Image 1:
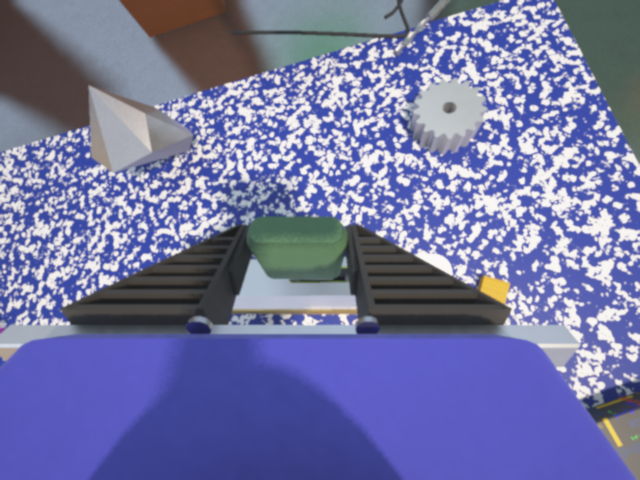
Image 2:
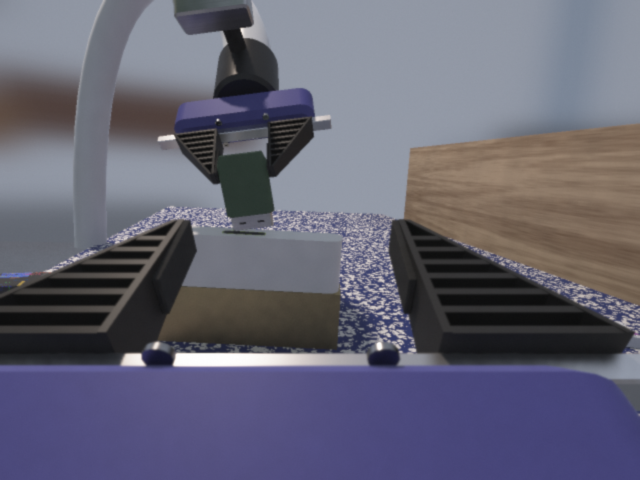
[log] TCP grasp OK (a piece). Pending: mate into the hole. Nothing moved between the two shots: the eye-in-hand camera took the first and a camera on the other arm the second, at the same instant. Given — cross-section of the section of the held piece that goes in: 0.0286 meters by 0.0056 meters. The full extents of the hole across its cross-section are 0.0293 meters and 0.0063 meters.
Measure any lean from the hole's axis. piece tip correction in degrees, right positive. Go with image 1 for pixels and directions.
10.0
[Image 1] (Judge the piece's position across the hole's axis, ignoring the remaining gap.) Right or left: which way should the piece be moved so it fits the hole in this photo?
right
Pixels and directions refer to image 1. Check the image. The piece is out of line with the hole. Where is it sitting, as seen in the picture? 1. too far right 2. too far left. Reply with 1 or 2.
2
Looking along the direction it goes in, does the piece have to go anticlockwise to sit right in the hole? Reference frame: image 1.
No
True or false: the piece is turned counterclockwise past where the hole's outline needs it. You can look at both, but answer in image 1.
True
